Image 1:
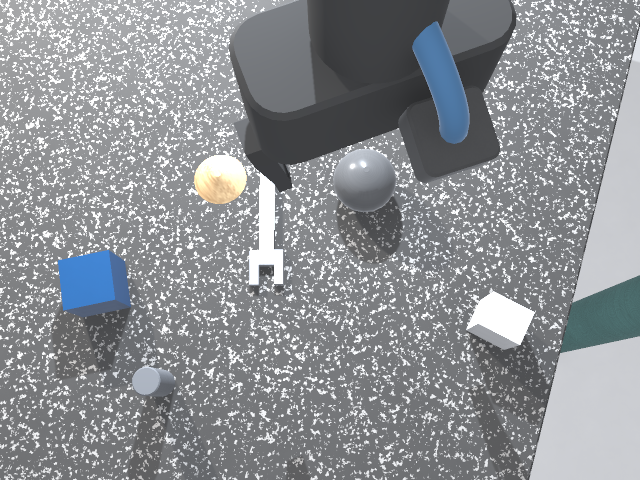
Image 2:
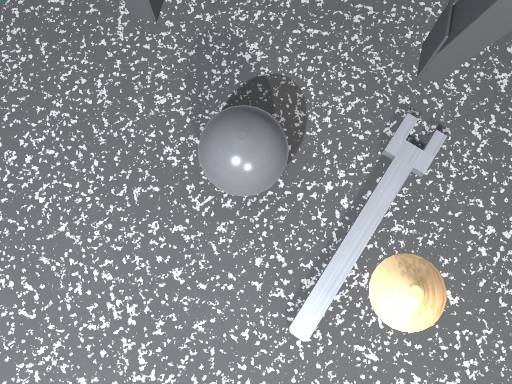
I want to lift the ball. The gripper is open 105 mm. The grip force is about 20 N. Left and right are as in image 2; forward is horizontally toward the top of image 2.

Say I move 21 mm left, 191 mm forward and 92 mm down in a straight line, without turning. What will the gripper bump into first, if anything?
Nothing
